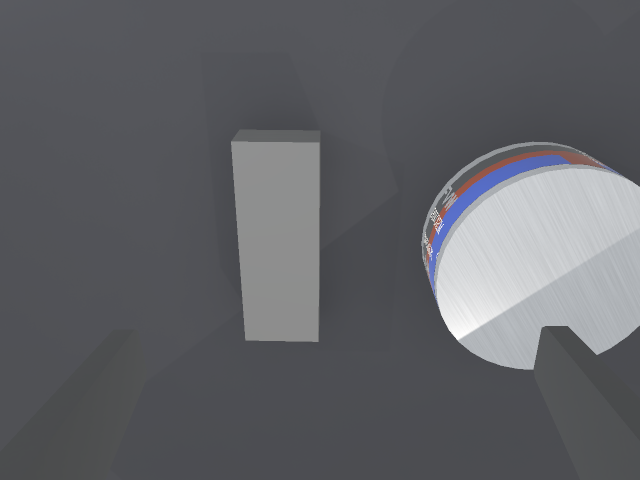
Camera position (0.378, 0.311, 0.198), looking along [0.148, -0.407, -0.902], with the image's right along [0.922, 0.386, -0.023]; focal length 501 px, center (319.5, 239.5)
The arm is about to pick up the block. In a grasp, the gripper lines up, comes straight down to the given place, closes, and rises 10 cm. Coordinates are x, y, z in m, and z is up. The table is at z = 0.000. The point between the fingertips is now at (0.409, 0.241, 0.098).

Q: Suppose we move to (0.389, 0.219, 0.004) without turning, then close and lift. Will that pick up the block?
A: Yes
